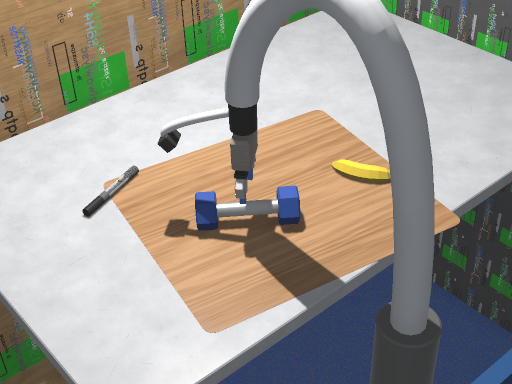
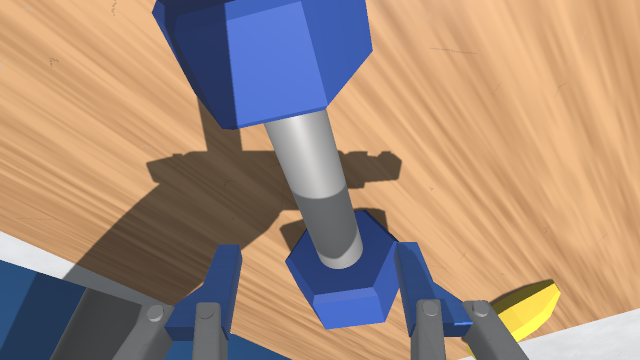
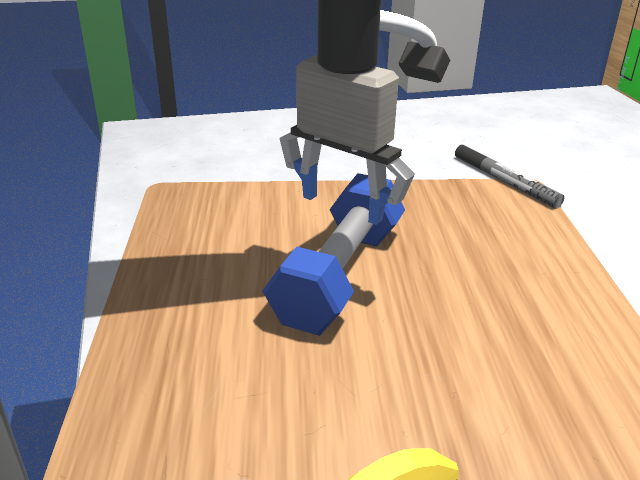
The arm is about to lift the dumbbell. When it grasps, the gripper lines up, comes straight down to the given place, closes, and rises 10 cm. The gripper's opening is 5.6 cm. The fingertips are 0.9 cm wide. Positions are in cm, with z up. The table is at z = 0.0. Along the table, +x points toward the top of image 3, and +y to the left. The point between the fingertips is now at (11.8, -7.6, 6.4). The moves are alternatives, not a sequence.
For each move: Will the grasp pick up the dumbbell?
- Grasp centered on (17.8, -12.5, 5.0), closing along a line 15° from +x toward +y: No.
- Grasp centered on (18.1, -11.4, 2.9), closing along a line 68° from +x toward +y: No.
